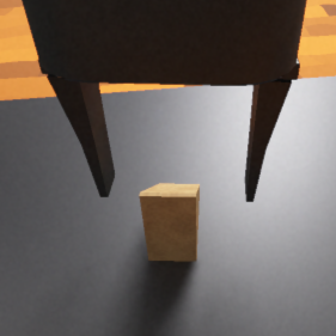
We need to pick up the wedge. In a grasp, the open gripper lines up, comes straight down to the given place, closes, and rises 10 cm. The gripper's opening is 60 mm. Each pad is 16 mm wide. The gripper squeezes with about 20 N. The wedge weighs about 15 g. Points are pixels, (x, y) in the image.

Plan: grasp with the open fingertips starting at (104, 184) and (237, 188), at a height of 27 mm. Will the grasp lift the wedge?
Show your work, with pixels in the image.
Way in: clear.
The fingers overlap it by 6 mm from their tips.
Width at the pads: 21 mm
Once gripped, the pads press on it head-on.
Weight: about 15 g
Center of mass: (174, 211), 2 mm horizontally from the middle of where it's gripped
The pads can hold that.
Answer: Yes.
